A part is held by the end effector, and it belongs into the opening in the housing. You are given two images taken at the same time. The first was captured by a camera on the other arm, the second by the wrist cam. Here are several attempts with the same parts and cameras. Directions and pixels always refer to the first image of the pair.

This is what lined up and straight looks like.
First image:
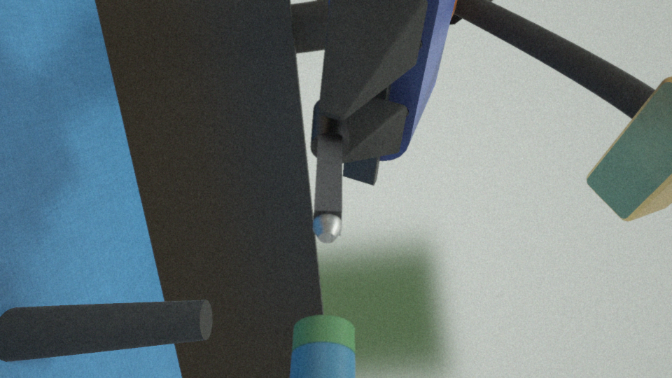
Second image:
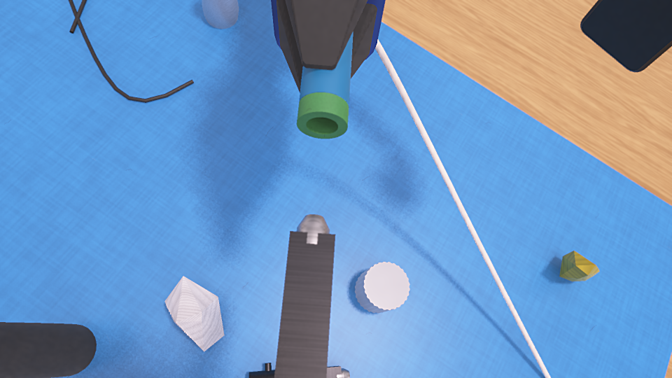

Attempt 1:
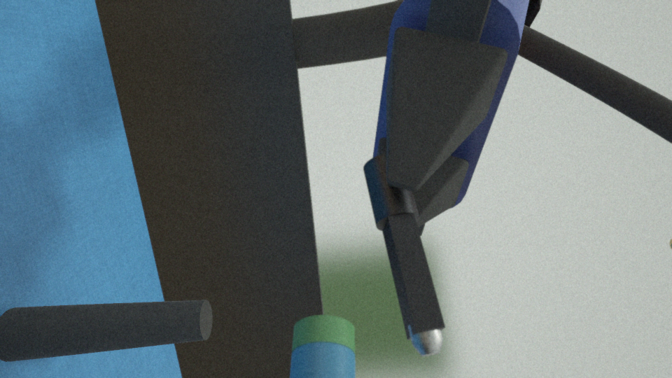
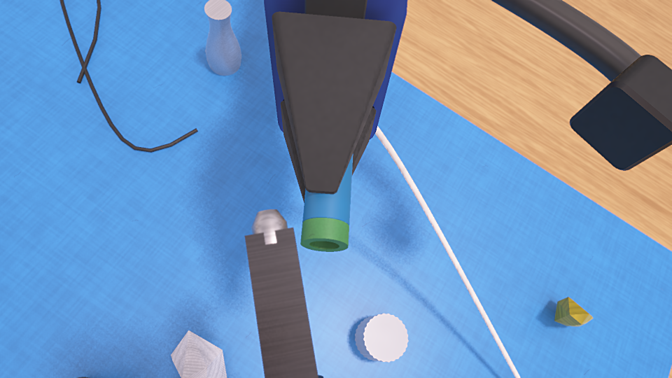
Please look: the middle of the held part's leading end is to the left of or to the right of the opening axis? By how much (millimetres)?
right, 28 mm
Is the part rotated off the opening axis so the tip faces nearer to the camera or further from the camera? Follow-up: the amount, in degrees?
further, 16°
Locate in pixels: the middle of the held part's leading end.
(430, 354)

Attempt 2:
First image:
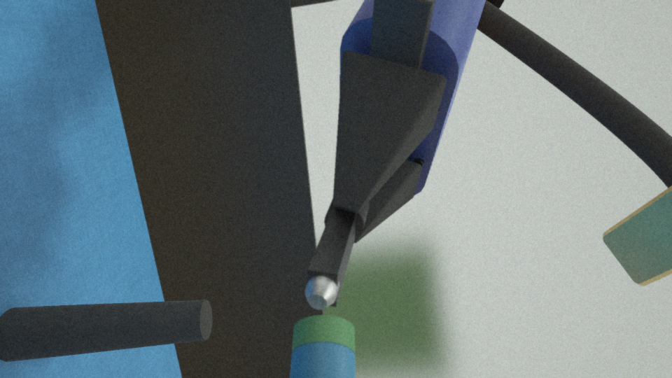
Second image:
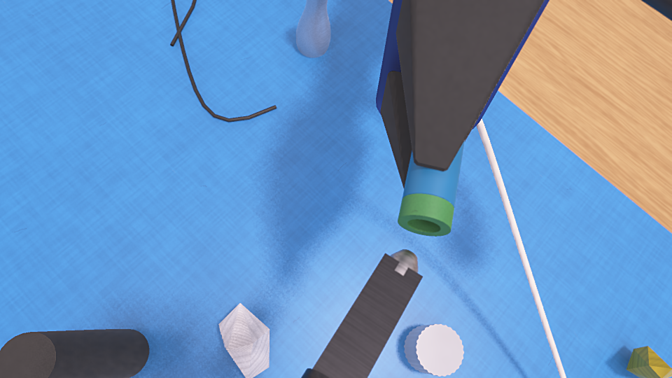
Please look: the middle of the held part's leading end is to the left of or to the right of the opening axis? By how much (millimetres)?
left, 2 mm
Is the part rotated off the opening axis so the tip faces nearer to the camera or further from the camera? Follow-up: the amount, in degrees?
nearer, 19°
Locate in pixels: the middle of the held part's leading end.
(317, 302)

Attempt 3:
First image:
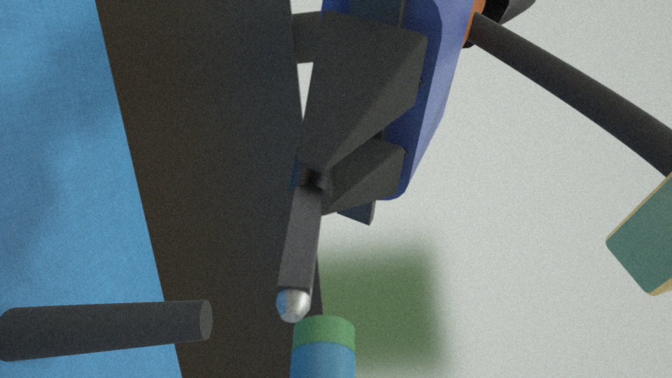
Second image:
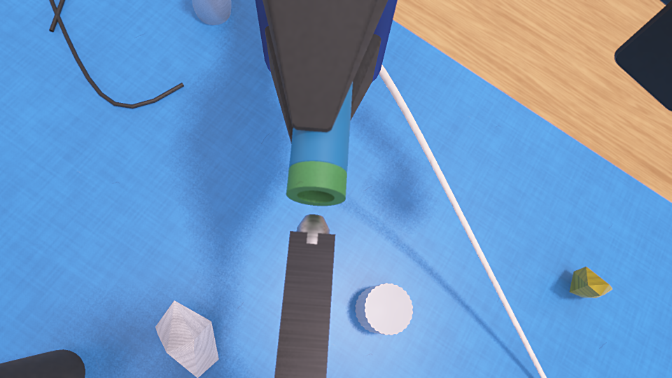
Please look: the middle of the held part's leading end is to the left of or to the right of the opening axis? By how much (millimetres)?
left, 9 mm
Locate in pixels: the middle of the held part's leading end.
(290, 317)

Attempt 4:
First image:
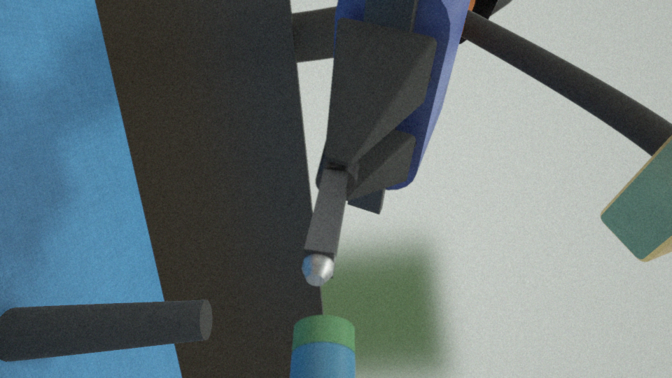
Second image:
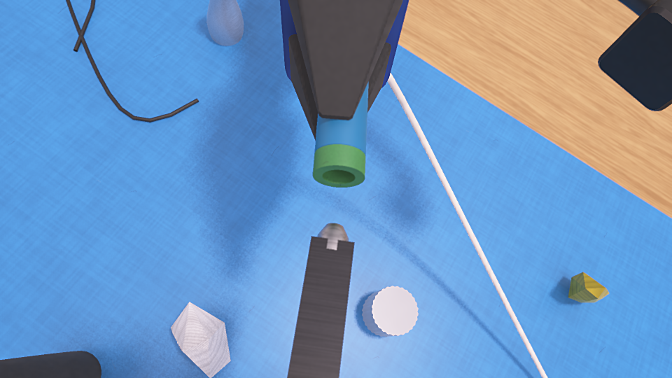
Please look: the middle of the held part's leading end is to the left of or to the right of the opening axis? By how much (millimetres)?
left, 3 mm
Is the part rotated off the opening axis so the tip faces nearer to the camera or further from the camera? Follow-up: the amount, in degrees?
nearer, 4°
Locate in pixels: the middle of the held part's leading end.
(315, 280)

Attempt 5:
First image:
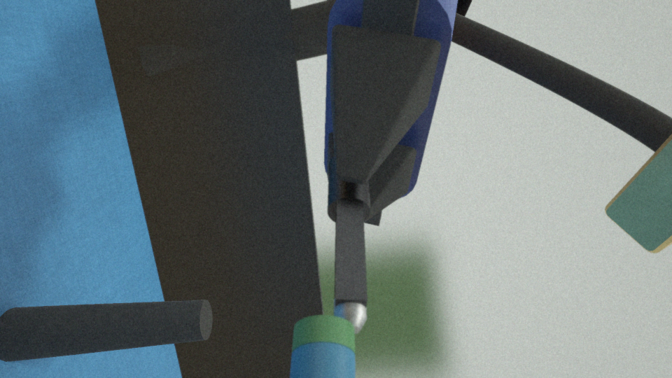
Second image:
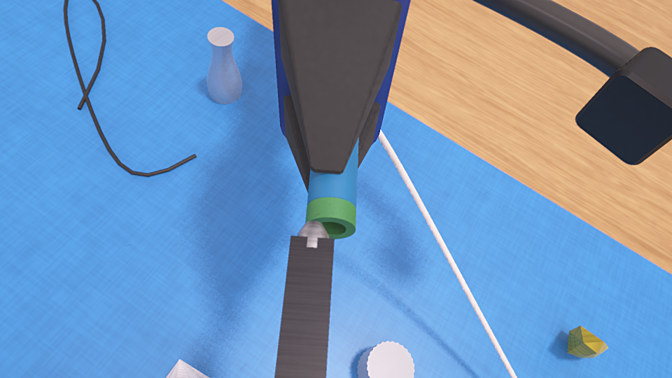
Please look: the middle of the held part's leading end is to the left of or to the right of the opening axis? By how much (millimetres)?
right, 7 mm
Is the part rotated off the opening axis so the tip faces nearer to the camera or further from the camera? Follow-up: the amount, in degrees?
0°
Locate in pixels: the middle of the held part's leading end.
(350, 330)
